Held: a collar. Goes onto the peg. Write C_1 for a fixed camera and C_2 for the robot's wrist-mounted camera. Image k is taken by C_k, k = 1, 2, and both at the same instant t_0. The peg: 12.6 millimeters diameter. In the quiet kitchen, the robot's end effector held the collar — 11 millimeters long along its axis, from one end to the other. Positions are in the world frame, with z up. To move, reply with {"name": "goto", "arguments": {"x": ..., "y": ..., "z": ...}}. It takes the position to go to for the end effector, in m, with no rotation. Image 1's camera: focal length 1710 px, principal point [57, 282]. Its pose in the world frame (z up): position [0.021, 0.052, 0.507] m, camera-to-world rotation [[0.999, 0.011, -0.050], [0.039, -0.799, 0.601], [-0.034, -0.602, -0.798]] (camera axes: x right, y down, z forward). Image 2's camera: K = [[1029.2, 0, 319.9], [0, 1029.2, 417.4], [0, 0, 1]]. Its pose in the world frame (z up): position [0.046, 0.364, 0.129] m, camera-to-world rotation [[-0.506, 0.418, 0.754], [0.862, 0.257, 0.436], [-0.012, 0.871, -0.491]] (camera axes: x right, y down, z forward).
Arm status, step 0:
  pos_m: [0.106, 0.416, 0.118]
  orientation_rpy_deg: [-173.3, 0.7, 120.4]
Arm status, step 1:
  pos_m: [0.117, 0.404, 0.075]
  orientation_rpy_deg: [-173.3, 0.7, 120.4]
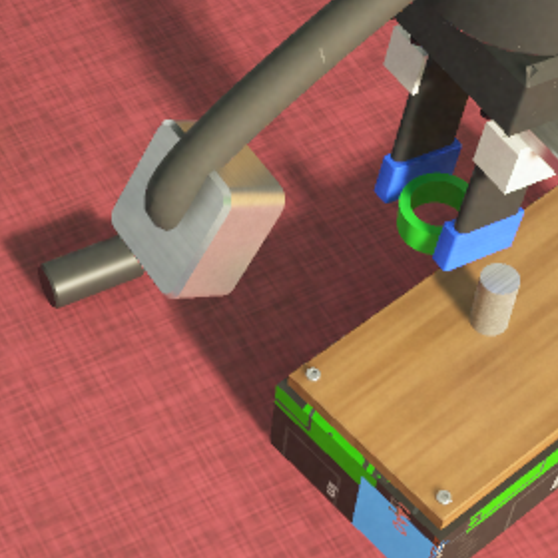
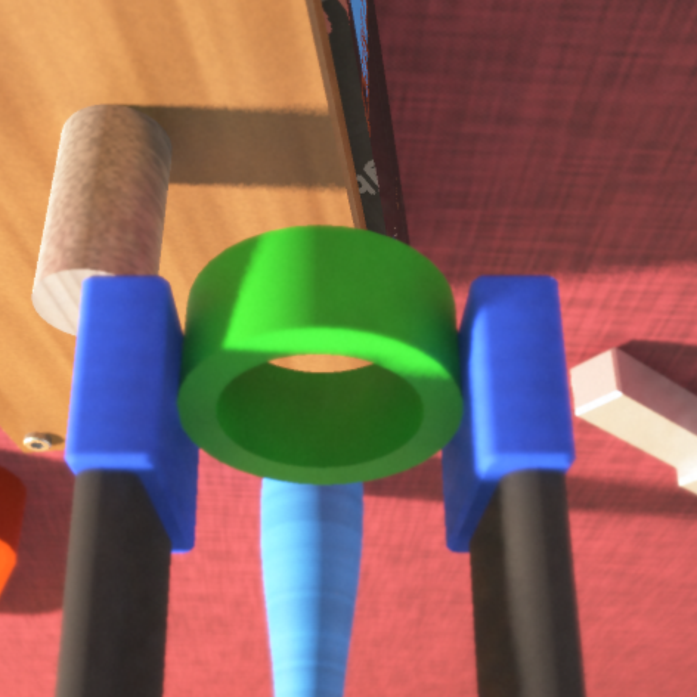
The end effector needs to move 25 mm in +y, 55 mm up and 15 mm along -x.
{"name": "goto", "arguments": {"x": 0.102, "y": 0.429, "z": 0.130}}
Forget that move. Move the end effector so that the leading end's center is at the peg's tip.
{"name": "goto", "arguments": {"x": 0.137, "y": 0.388, "z": 0.068}}
